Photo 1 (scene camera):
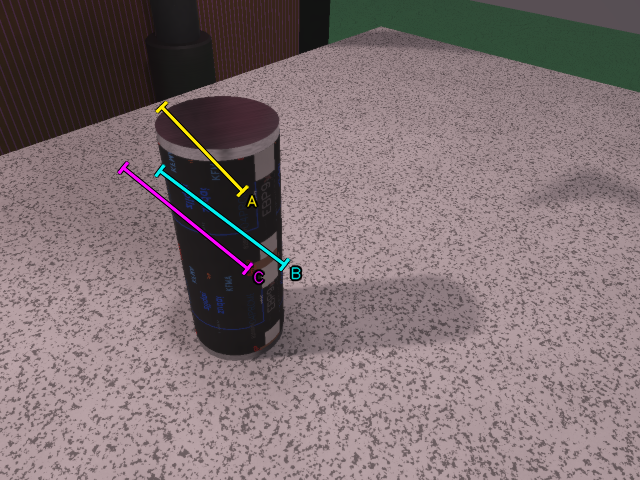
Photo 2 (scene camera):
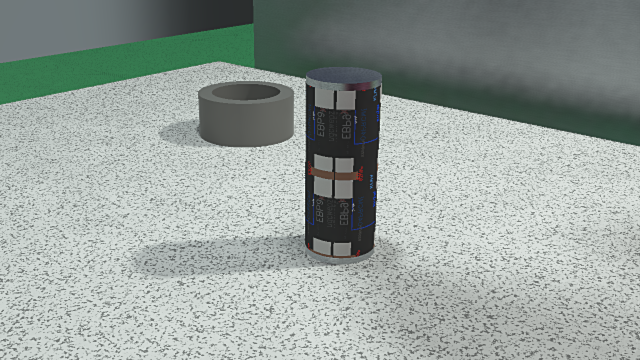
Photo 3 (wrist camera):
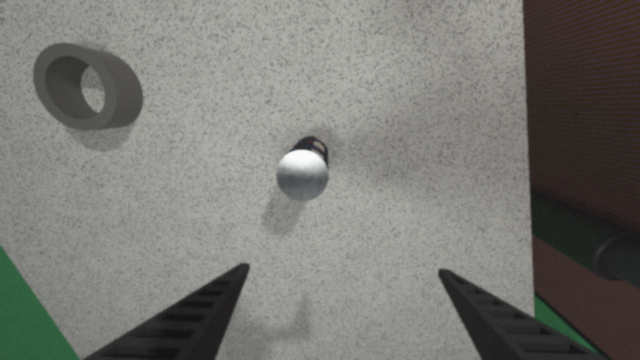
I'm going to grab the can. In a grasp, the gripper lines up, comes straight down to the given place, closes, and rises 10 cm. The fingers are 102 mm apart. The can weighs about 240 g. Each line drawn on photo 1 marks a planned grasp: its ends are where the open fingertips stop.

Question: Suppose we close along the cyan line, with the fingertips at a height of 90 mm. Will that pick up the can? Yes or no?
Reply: Yes
